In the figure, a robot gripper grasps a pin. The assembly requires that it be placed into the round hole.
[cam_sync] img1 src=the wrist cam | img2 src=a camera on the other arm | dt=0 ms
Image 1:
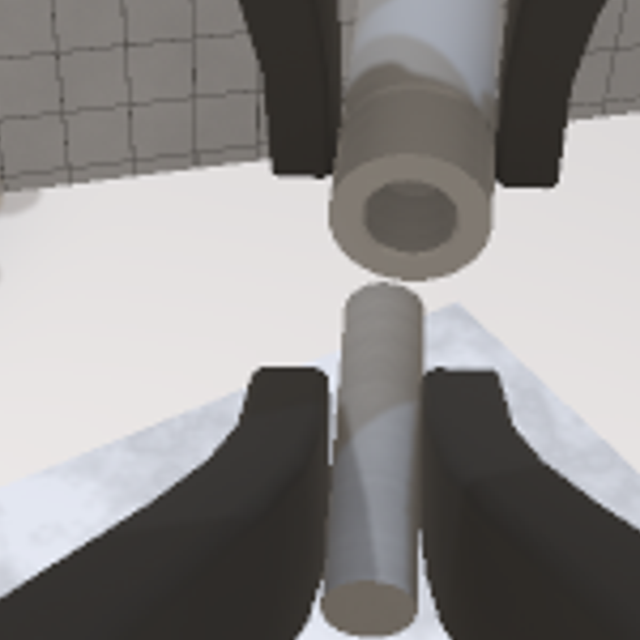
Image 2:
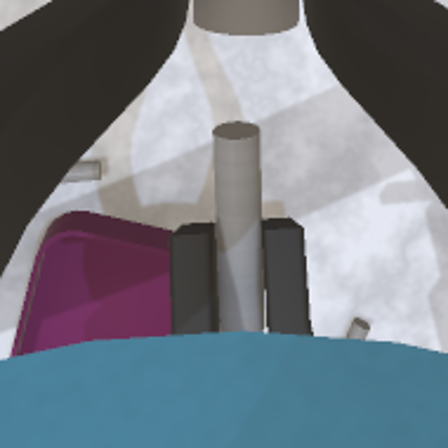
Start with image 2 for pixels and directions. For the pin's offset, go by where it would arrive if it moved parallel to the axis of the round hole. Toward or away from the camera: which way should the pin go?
Away from the camera
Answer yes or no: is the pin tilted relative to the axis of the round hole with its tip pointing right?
no
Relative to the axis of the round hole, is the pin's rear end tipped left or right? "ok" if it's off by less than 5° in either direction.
ok
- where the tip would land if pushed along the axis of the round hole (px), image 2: [236, 26]
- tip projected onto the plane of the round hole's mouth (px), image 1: [396, 193]
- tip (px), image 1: [384, 313]
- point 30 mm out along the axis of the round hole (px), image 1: [393, 401]
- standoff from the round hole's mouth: 20.5 mm
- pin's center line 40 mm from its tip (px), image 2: [242, 322]
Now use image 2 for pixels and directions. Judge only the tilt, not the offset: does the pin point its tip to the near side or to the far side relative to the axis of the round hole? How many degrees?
far side, 1.8°
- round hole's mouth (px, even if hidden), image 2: [246, 20]
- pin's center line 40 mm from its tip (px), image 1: [369, 603]
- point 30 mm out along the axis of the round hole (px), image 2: [244, 167]
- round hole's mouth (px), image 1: [410, 220]
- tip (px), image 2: [236, 130]
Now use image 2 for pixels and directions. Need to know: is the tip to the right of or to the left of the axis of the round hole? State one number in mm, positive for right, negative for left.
-1.7
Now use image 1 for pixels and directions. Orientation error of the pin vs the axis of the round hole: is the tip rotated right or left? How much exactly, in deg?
left, 1.9°
